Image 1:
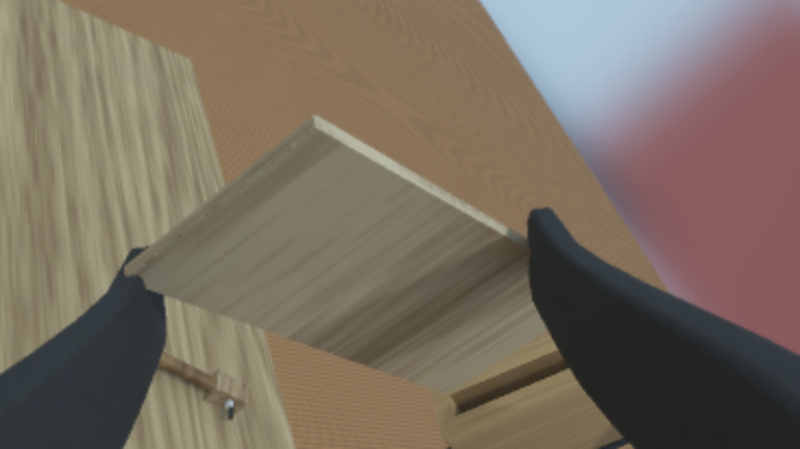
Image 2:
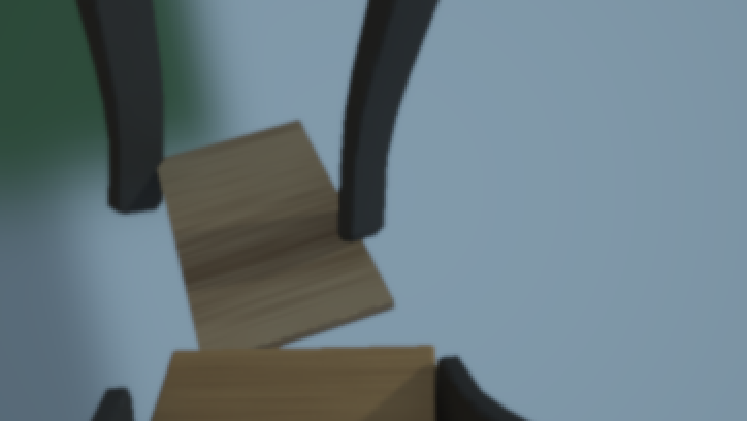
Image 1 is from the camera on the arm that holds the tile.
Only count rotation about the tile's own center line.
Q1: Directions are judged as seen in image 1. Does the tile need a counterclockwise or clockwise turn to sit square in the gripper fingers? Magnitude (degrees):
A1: clockwise, 6.6 degrees
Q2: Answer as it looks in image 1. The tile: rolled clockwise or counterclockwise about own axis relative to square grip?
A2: counterclockwise
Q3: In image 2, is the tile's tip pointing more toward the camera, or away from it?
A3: toward
